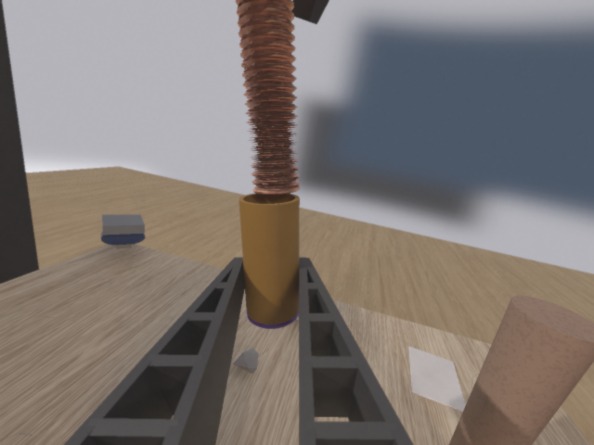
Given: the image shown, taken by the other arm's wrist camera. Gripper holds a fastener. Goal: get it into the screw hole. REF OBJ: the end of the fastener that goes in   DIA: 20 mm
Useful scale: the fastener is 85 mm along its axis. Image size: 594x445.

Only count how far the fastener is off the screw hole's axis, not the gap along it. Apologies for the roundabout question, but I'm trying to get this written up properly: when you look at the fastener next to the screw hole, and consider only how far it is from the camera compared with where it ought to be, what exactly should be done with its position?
Move it closer to the camera
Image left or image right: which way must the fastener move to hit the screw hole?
Image left
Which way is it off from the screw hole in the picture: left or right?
Right
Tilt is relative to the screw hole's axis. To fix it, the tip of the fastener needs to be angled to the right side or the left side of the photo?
It needs to be angled to the left side.
